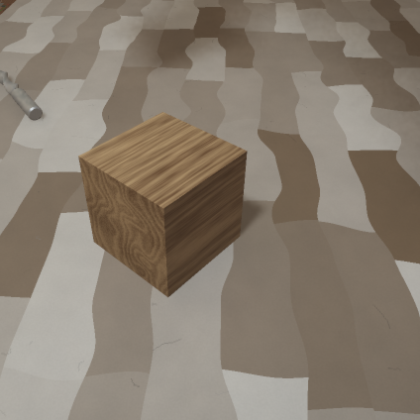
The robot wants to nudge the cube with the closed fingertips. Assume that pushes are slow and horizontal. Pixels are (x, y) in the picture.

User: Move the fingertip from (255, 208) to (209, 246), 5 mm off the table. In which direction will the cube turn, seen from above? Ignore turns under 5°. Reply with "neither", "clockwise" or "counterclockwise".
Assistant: clockwise
